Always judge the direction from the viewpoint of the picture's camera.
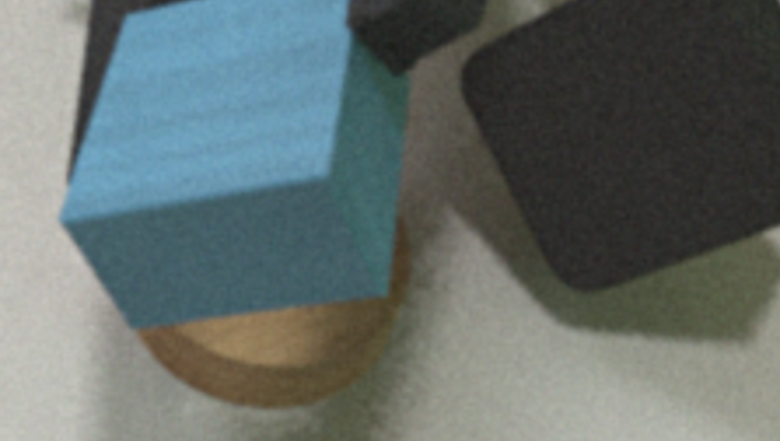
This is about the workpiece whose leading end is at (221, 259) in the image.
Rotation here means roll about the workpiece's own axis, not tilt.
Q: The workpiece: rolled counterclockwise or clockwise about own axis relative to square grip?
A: clockwise
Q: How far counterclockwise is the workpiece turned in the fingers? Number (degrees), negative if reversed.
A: -20
